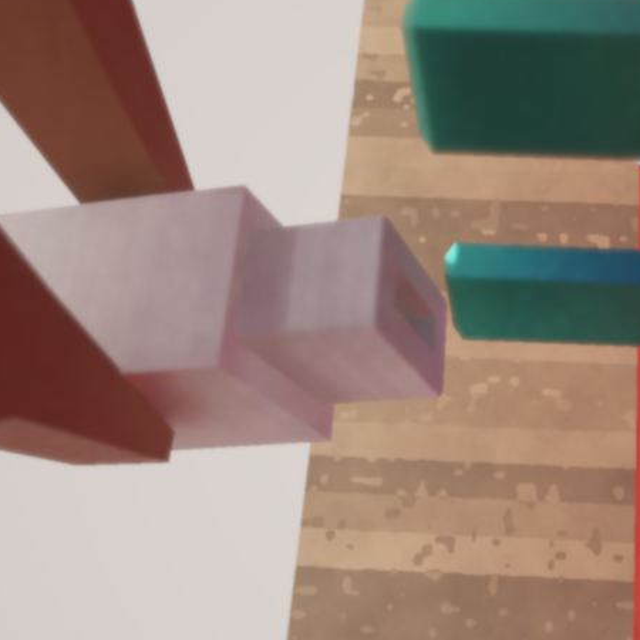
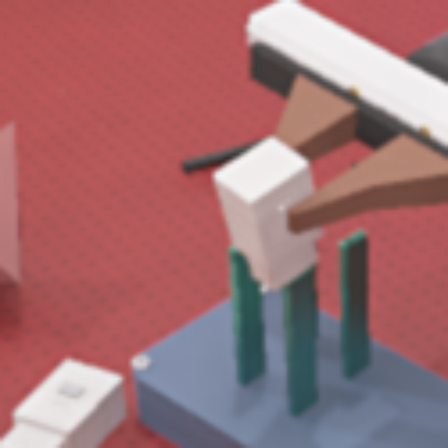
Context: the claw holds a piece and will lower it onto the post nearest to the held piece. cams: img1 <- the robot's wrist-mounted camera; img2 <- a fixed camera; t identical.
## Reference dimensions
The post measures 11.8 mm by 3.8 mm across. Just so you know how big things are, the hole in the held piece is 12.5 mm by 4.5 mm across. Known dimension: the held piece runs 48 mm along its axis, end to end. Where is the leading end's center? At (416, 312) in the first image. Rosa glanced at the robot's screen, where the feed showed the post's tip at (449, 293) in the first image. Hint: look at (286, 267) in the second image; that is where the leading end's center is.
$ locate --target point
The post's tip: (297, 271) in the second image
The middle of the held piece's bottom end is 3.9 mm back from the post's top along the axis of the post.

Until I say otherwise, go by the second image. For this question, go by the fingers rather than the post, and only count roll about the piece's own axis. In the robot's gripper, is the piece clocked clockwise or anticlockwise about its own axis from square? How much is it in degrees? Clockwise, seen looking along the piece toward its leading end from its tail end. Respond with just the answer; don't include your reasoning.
Clockwise, 6°
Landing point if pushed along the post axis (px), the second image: (286, 276)
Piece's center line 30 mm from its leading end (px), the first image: (156, 335)

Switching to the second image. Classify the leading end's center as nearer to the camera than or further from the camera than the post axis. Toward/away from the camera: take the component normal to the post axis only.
Nearer

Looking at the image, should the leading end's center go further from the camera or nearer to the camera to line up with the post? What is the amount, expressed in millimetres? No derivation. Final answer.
Further, 2.8 mm
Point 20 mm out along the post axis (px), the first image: (248, 285)

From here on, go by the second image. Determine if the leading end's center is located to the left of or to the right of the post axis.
Left

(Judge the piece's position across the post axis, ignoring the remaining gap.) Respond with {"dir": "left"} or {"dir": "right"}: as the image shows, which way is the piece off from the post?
{"dir": "left"}
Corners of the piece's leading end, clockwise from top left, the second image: (252, 275), (297, 244), (319, 260), (274, 292)

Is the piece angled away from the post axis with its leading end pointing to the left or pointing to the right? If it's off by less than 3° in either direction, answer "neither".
Right

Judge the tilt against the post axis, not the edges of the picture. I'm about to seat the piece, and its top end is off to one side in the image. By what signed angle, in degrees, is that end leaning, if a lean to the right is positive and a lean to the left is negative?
-8°
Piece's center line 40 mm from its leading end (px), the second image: (265, 186)

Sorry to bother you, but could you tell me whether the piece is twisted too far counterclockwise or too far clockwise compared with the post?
Clockwise
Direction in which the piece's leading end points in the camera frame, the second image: [0.05, 0.72, 0.70]
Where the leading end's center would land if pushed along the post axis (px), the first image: (454, 313)

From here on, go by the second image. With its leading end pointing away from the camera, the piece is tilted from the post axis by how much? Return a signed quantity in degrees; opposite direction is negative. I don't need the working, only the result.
9
